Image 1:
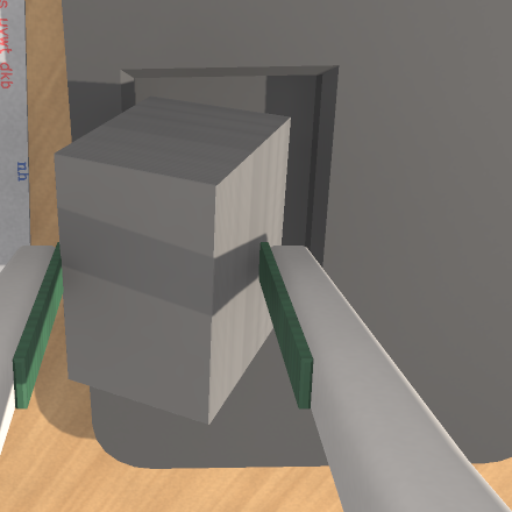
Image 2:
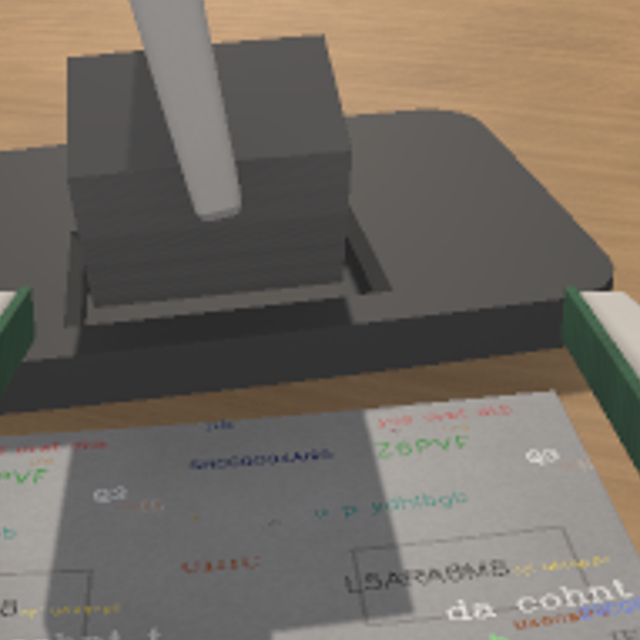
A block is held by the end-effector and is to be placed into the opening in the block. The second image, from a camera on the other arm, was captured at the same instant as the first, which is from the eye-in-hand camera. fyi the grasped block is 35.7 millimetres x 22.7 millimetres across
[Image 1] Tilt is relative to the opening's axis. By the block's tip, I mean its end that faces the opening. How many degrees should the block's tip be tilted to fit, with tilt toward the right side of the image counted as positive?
-26°
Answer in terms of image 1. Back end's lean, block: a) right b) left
b
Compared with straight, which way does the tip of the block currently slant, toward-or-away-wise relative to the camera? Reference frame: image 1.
Away from the camera
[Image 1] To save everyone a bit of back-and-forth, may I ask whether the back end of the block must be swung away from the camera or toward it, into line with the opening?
Away
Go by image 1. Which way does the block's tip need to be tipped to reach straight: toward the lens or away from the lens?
Toward the lens, by 5°.
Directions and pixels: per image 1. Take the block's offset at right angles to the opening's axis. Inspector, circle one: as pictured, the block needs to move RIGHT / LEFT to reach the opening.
Right
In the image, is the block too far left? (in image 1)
Yes
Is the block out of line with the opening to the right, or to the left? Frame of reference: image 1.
left
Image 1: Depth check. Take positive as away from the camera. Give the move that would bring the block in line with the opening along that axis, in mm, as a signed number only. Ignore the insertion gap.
+1.3
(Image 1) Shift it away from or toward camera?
Away
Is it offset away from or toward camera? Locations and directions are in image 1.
Toward
